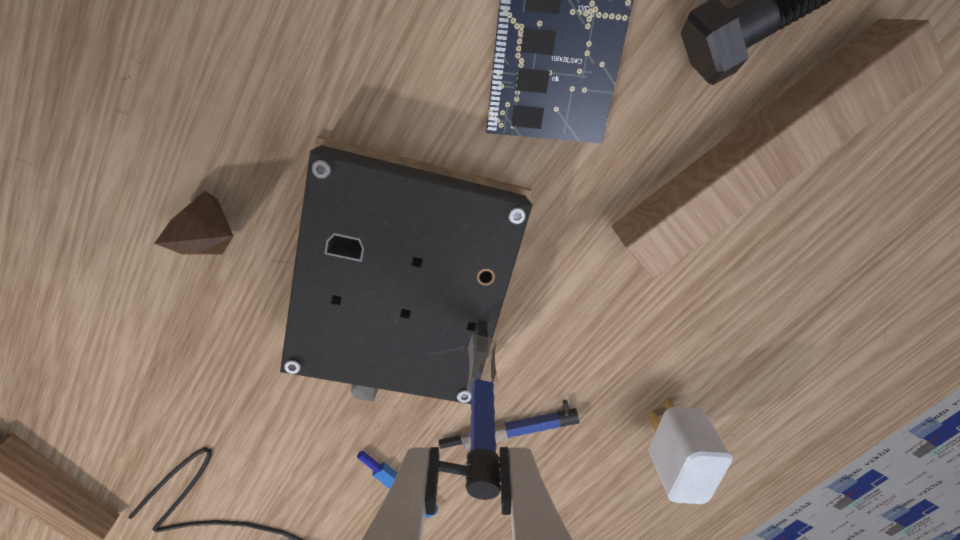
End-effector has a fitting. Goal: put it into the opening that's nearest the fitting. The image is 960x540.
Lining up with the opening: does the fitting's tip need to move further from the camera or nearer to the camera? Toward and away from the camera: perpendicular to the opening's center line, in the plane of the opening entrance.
further
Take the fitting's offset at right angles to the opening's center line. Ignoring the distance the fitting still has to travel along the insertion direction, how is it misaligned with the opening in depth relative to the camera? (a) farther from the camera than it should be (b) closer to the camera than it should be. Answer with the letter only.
b
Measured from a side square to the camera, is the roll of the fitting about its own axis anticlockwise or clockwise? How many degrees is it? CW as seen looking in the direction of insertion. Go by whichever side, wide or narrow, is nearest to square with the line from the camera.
Hard to tell from this view: probably between 35° clockwise and 4° clockwise. A closer look or another angle would help.
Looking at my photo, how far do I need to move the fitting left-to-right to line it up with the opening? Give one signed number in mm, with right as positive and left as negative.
-5 mm
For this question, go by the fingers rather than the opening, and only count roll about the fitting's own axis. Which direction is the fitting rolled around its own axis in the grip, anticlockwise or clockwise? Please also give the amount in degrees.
Hard to tell from this view: probably between 37° clockwise and 6° clockwise. A closer look or another angle would help.
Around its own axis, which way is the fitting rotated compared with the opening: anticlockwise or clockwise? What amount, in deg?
Hard to tell from this view: somewhere between 27° clockwise and 4° anticlockwise. I'd look again from closer, or from another side.
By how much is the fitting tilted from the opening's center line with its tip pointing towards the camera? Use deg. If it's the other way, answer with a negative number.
+6
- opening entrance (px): (471, 326)
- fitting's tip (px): (482, 323)
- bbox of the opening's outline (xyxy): [466, 321, 477, 331]
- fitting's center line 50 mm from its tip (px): (482, 405)
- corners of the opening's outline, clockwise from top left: (468, 321), (477, 323), (475, 331), (466, 329)
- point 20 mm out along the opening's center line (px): (475, 350)
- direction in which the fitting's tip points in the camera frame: [0.00, -0.46, 0.89]
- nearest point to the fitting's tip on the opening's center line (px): (472, 328)
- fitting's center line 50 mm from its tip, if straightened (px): (494, 391)
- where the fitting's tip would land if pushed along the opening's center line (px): (481, 321)
